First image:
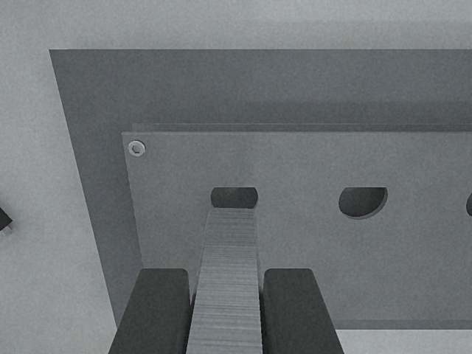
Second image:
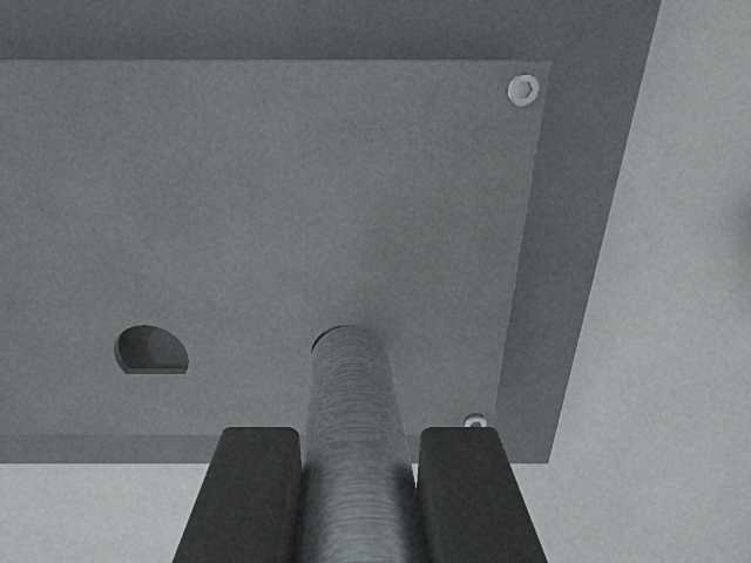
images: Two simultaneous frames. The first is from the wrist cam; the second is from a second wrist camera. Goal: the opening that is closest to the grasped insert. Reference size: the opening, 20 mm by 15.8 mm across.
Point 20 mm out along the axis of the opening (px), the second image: [345, 405]
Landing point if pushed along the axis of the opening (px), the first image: [231, 209]
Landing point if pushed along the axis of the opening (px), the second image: [351, 342]
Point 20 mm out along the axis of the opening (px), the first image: [235, 227]
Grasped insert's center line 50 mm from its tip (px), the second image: [360, 544]
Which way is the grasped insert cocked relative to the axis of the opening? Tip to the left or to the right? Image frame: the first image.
Right
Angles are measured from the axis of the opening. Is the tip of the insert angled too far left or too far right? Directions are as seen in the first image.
Too far right
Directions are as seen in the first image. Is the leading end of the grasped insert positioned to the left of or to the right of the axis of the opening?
Left
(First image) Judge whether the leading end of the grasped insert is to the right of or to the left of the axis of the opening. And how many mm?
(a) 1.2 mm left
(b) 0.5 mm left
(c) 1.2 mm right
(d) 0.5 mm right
a
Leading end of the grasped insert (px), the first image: [232, 220]
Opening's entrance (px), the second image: [347, 356]
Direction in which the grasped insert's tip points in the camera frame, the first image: [0.05, -0.46, 0.89]
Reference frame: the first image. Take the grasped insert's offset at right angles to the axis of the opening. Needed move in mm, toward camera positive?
4.5 mm
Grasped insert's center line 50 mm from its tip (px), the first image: [225, 342]
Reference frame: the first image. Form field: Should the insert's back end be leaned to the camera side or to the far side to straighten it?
The back end should be leaned 1.8° to the camera side.
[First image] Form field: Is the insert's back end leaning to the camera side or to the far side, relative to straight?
The back end leans 1.8° to the far side.
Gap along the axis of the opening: 8.4 mm
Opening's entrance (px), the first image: [234, 199]
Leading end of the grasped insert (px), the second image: [350, 360]
